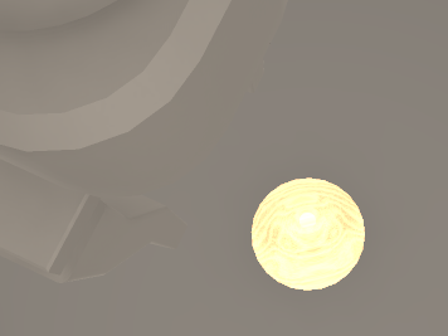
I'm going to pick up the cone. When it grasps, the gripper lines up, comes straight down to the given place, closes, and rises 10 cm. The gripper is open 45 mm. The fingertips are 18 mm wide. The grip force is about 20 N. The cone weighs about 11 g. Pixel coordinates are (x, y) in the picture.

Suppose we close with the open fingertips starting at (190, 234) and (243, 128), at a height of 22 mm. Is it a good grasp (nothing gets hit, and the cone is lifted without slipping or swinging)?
No
